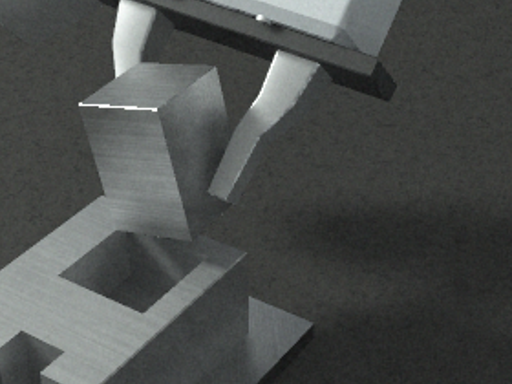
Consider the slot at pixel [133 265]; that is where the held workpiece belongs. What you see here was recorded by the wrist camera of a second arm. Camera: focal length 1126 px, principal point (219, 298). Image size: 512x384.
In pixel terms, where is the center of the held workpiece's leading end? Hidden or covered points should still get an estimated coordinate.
(181, 212)
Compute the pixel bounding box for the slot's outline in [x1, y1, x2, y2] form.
[57, 222, 208, 314]
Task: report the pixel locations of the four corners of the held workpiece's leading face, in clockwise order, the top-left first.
(116, 230), (170, 185), (245, 193), (192, 242)
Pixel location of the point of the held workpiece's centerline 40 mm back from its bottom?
(149, 94)
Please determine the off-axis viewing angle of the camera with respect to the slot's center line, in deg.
52.6°
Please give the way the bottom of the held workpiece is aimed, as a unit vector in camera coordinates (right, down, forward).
[0.21, 0.83, 0.52]
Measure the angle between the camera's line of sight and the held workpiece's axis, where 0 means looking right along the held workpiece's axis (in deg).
63.3°
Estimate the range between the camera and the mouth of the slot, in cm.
34.3 cm
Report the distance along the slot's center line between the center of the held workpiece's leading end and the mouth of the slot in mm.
7 mm
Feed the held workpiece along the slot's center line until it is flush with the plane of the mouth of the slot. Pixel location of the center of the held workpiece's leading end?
(182, 229)
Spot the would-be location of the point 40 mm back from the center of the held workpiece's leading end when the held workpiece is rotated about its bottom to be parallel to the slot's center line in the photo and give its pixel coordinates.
(174, 98)
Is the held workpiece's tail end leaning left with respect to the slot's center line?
Yes
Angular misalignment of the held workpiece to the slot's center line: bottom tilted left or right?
Right
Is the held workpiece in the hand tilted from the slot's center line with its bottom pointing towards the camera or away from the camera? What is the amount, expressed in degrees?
Towards, 8.0°
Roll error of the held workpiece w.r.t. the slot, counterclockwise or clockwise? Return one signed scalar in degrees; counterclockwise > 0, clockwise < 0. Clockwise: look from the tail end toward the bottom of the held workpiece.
2.1
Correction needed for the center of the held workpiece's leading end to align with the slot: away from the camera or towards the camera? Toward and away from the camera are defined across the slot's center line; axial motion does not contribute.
Towards
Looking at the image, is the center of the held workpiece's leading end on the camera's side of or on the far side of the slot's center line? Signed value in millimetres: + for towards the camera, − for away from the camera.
-17
